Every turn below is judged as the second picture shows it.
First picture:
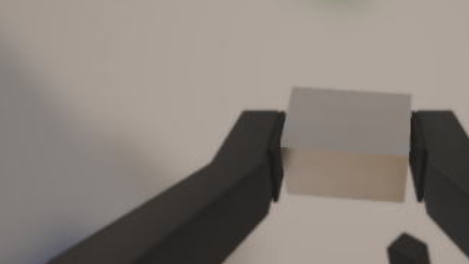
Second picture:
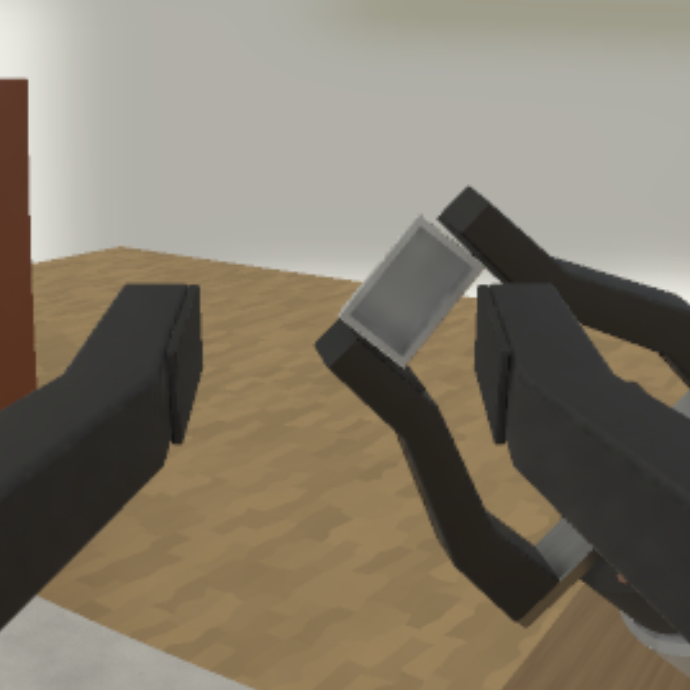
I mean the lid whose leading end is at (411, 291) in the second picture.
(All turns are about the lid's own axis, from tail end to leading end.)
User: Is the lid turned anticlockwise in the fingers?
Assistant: Yes
